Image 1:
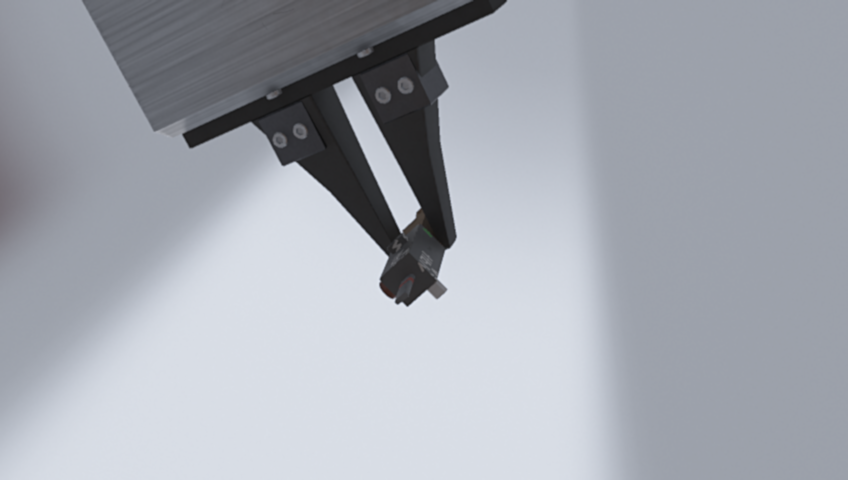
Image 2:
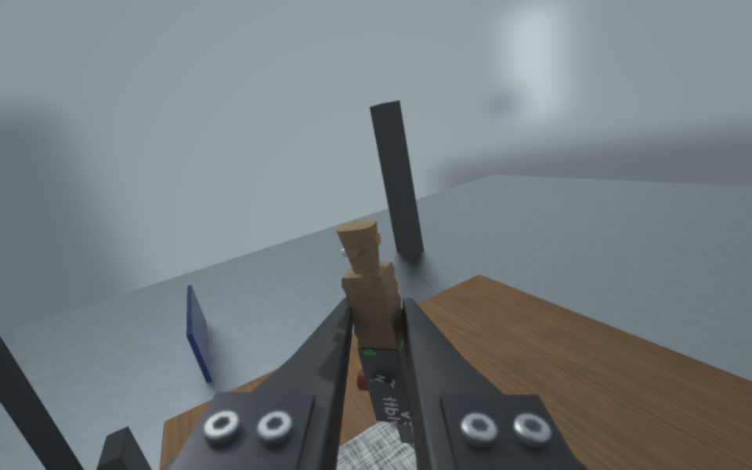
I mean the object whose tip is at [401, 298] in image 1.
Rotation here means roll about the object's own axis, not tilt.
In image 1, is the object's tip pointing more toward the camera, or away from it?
Toward
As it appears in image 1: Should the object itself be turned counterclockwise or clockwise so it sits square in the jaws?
Clockwise
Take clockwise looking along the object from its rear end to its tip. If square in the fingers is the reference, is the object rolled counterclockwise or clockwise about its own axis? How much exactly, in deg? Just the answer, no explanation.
19 degrees clockwise
